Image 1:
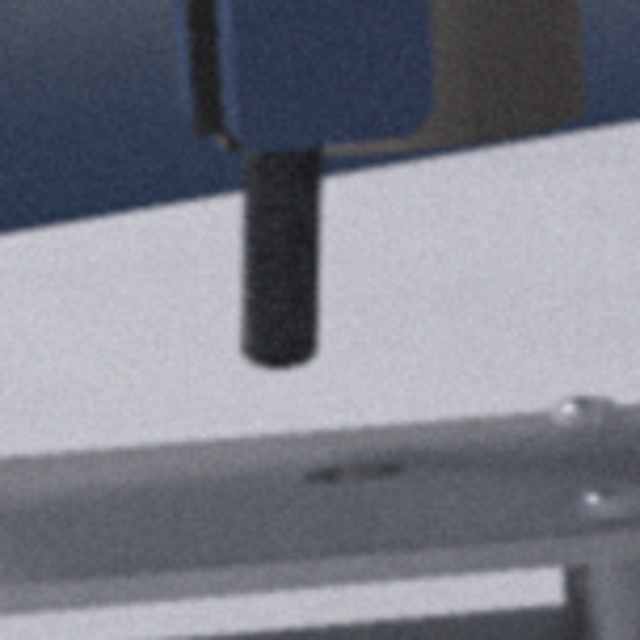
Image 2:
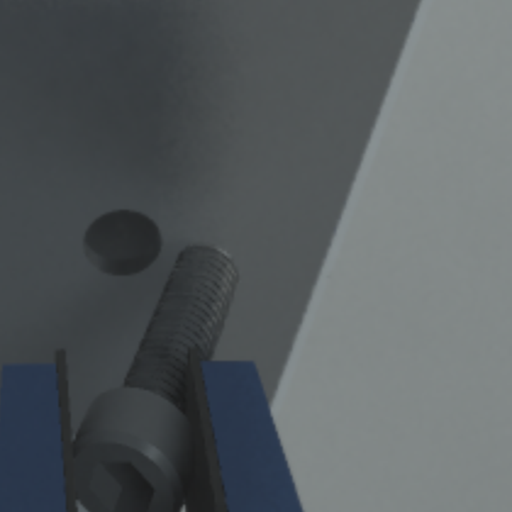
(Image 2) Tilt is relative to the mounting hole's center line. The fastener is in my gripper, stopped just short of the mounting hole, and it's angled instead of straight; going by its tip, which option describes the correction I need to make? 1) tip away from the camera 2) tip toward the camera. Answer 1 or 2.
2
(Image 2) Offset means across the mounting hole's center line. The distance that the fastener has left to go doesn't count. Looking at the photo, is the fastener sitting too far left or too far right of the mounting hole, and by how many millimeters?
Too far right, 7 mm
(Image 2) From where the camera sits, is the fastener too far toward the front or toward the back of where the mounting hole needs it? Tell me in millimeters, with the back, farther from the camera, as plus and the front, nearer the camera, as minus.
-2 mm
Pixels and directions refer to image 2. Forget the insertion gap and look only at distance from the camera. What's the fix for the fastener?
Move it away from the camera.
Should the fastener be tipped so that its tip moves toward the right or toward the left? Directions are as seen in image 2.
Its tip should move toward the left.
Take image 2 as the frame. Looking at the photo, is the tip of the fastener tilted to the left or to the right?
To the right.
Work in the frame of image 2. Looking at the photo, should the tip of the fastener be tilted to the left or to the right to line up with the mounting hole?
To the left.
